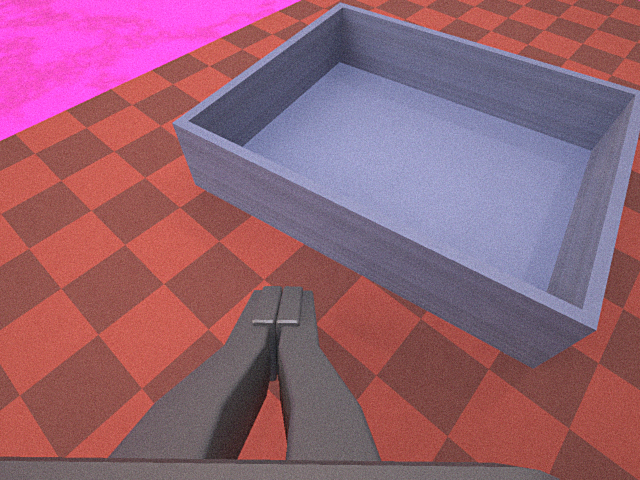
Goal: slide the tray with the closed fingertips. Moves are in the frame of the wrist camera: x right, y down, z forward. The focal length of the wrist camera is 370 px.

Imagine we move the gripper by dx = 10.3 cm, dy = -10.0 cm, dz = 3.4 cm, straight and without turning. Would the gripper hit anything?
Yes

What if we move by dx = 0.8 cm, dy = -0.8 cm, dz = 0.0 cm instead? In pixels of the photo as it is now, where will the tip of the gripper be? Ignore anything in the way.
(308, 287)

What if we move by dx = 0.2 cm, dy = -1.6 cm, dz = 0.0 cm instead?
(290, 257)

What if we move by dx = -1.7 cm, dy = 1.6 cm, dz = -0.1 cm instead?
(225, 367)

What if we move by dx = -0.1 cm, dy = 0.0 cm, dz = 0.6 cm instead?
(281, 309)
